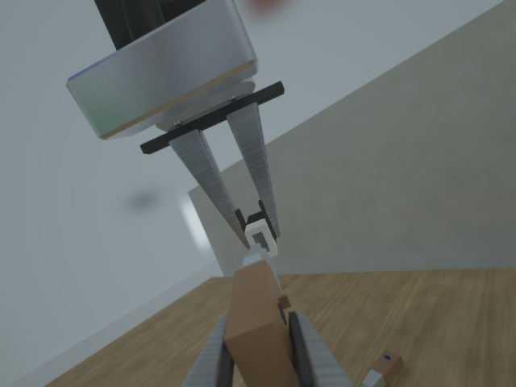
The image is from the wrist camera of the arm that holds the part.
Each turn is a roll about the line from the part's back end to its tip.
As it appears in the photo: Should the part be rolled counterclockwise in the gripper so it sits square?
No
